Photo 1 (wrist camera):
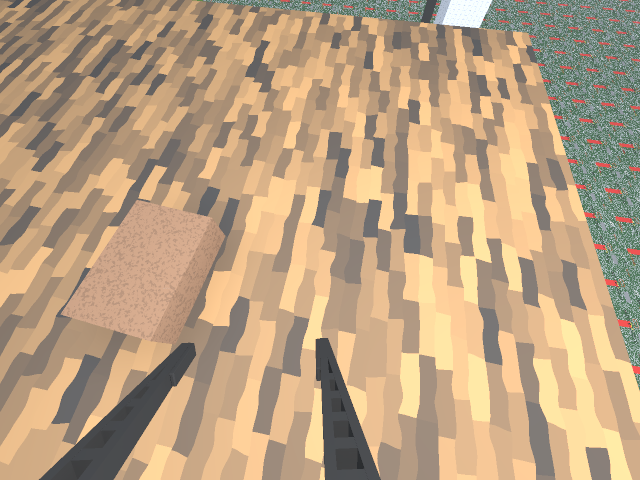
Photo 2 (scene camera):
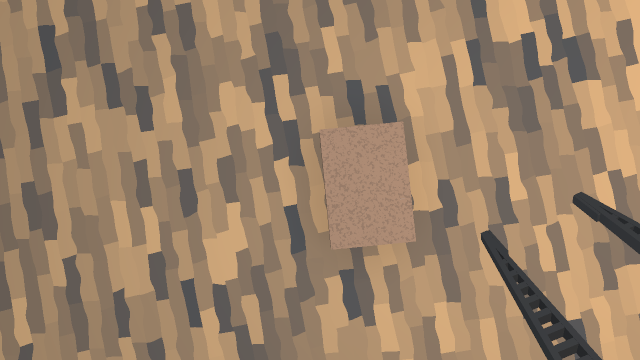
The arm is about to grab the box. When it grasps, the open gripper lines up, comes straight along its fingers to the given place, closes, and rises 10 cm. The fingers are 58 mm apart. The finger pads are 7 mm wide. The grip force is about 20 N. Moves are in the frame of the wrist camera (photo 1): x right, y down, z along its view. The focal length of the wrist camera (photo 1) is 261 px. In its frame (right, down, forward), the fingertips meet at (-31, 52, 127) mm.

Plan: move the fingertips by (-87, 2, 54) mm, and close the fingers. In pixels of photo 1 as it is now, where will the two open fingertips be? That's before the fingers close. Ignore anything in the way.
(106, 319) and (191, 316)

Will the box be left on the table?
Yes.
